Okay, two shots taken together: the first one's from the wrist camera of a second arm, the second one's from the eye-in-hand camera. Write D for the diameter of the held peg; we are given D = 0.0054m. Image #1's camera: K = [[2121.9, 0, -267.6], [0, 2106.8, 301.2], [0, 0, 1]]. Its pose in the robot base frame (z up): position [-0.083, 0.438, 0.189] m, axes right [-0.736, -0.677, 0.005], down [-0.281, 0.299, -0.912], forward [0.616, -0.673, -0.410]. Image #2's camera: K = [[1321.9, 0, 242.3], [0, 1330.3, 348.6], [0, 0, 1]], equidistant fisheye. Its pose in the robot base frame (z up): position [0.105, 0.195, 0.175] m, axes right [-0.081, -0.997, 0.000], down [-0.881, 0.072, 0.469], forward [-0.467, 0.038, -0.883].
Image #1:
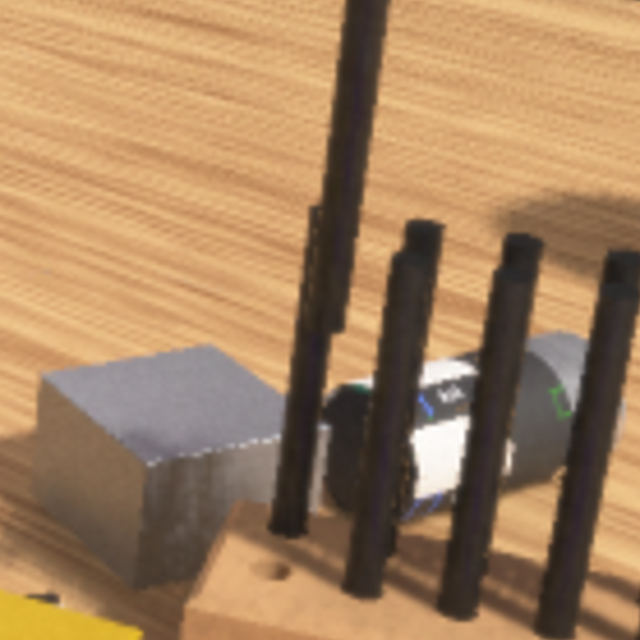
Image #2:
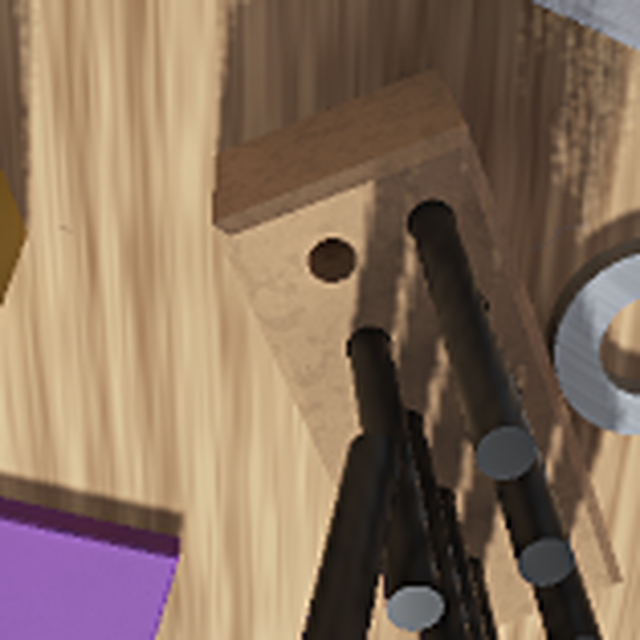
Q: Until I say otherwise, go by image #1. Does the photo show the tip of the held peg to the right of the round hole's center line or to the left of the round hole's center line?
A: Right
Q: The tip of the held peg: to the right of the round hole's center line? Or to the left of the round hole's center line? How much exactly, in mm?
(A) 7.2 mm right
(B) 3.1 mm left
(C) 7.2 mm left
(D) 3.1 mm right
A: D
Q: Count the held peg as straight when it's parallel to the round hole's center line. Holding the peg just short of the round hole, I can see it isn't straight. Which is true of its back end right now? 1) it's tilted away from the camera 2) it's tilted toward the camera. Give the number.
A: 2
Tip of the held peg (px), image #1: (325,324)
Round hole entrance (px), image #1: (270,569)
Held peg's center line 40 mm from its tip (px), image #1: (357,77)
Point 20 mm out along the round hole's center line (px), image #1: (286,449)
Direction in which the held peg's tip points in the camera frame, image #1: [0.07, 0.79, 0.61]
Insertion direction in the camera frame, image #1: [-0.01, 0.91, 0.41]
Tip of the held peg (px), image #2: (374,454)
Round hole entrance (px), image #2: (332,260)
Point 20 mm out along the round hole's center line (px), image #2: (343,336)
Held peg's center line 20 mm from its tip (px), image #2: (343,600)
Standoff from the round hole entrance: 40.0 mm
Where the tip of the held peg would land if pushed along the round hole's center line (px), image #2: (346,279)
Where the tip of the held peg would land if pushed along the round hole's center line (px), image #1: (292,572)
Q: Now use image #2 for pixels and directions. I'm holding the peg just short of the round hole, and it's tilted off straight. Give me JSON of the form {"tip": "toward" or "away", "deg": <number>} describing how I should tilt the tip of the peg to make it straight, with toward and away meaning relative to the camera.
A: {"tip": "away", "deg": 5}
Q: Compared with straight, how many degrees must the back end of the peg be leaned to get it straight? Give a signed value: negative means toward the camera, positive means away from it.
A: -5°
